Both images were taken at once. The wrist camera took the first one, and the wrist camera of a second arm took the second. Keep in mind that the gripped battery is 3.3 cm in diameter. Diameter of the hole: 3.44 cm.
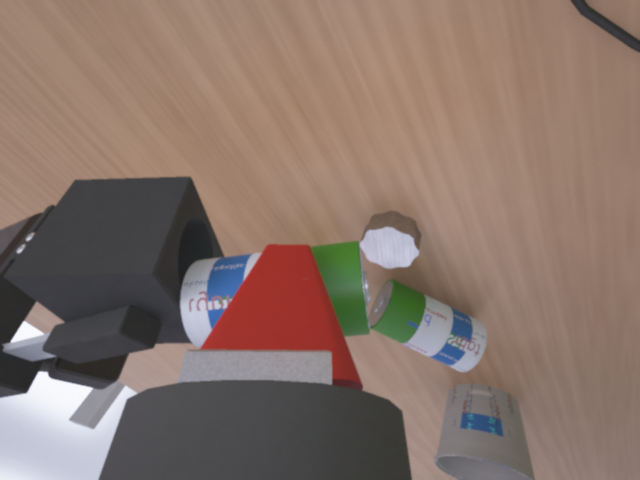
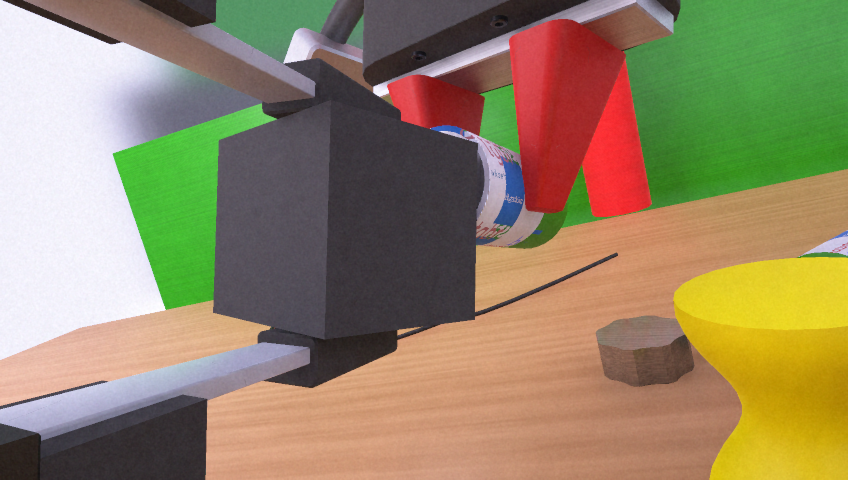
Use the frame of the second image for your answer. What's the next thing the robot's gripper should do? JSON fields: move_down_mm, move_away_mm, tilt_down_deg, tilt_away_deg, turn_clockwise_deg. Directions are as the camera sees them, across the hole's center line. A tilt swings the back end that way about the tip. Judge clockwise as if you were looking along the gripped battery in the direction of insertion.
{"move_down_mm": 14.3, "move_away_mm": 6.5, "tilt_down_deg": -1, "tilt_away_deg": -9, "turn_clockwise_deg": 0}
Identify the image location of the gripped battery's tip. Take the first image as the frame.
(204, 303)
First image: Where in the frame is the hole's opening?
(198, 262)
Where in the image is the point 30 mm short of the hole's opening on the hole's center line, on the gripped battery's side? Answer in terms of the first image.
(275, 260)
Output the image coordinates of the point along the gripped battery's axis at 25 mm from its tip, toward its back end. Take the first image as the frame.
(267, 296)
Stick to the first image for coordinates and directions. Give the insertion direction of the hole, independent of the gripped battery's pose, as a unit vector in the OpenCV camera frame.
[-1.00, 0.02, 0.03]
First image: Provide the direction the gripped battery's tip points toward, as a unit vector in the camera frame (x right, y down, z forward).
[-0.98, 0.12, 0.14]
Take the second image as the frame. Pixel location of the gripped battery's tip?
(437, 183)
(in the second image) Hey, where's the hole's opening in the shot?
(408, 231)
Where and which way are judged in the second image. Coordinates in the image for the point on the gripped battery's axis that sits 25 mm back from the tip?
(480, 194)
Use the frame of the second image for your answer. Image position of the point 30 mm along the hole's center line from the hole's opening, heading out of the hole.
(472, 235)
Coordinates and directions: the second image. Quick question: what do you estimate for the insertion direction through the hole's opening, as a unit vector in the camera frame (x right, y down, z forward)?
[-0.70, -0.04, -0.71]
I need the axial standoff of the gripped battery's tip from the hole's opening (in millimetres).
2.9
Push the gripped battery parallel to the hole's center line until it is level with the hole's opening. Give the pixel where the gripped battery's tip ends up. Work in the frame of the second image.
(430, 182)
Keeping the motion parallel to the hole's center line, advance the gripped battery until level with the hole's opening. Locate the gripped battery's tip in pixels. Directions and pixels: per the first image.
(196, 303)
